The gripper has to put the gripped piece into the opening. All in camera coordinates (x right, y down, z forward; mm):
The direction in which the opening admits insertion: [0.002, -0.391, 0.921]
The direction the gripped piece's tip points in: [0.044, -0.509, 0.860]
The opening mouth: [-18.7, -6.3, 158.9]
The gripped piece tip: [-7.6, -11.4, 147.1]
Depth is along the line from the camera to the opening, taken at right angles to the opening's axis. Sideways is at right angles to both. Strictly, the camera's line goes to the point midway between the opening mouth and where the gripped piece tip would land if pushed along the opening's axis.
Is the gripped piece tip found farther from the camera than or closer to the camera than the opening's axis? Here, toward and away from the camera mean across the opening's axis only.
closer
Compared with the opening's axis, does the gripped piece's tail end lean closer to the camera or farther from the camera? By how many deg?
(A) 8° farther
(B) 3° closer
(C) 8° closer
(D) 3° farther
A
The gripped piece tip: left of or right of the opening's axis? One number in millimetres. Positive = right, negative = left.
+8
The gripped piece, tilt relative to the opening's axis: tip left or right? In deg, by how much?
0°
